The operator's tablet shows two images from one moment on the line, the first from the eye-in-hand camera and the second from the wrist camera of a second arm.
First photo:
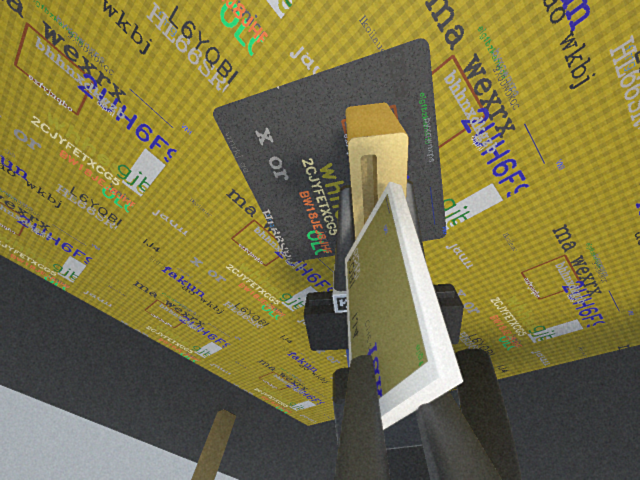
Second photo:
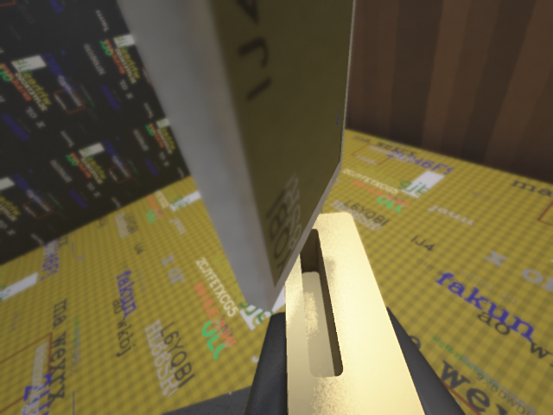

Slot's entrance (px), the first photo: (370,201)
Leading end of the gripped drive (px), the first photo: (370,226)
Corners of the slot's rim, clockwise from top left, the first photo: (360,155), (376,153), (378,240), (365,241)
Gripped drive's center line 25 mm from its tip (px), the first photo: (375,263)
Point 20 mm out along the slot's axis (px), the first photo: (373,219)
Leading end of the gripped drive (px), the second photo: (303,219)
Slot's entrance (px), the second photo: (315,283)
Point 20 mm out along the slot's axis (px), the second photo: (313,241)
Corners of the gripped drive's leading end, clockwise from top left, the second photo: (323,164), (342,167), (270,313), (243,302)
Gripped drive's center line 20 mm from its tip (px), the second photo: (300,158)
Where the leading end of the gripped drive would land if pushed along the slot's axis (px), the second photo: (307,281)
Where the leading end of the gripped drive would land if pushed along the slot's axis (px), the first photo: (366,200)
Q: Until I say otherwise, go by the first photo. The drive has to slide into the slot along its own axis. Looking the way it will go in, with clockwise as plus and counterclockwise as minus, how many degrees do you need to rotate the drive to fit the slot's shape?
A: -26.5°
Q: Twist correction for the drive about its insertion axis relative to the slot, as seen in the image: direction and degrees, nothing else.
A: counterclockwise 26.5°
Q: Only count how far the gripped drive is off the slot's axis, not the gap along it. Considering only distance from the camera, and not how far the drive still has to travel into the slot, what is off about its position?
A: It is too close to the camera
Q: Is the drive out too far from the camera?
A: No
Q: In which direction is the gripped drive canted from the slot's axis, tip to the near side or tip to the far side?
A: Near side
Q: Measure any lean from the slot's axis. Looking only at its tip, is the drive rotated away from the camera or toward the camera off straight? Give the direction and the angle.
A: Toward the camera, 7.3°
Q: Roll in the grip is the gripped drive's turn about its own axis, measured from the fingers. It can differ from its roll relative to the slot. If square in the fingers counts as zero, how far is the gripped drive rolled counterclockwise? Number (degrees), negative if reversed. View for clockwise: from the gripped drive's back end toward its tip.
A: -26.2
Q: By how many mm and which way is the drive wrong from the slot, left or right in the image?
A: 2.3 mm left
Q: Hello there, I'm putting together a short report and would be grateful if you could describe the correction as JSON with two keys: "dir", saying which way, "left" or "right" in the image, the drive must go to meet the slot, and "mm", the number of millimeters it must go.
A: {"dir": "right", "mm": 2.3}
